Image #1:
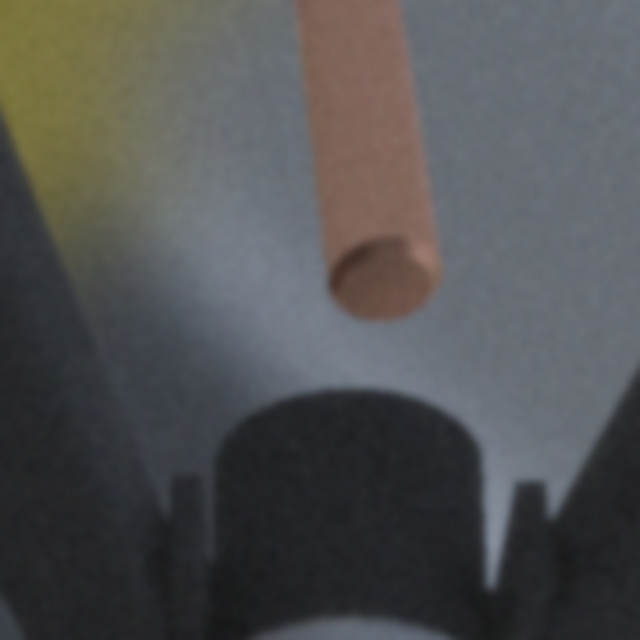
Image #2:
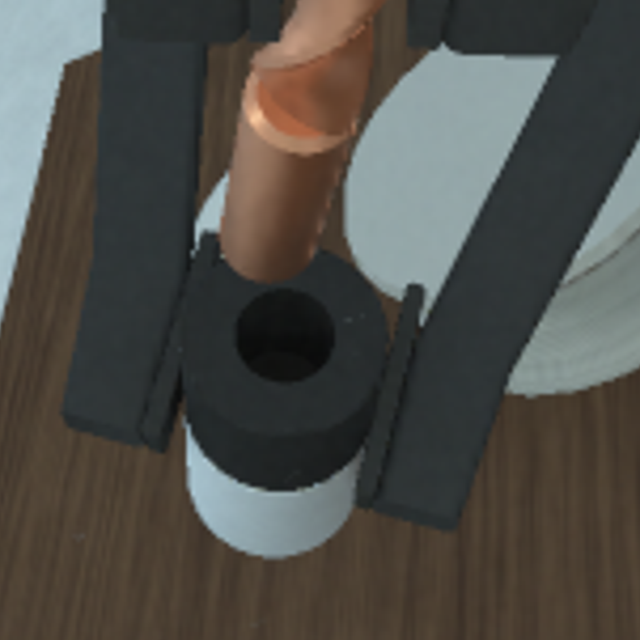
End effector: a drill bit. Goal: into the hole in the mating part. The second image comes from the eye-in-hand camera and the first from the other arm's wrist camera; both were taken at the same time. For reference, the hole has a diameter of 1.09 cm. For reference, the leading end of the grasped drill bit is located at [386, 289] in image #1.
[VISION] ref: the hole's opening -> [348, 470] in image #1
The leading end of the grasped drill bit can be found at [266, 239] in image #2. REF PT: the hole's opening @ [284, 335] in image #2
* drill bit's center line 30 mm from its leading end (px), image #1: [352, 42]
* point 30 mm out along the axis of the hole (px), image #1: [345, 189]
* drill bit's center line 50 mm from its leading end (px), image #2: [326, 3]
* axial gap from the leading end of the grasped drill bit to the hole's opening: 16 mm
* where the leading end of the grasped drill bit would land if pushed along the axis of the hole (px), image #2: [263, 302]
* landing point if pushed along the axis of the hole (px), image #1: [389, 448]
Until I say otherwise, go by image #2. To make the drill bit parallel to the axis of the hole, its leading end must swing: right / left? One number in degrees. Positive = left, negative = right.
-4
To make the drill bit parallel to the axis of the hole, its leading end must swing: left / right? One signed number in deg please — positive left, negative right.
-4
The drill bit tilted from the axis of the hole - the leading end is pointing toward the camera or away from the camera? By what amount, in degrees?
away, 4 deg
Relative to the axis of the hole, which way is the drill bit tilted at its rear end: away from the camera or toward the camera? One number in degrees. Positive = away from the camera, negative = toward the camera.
-4
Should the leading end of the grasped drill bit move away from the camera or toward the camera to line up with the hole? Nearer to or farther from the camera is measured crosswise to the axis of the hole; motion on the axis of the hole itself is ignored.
toward
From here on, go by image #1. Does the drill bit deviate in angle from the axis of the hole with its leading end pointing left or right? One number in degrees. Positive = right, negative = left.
5
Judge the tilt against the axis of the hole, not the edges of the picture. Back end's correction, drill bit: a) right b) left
a
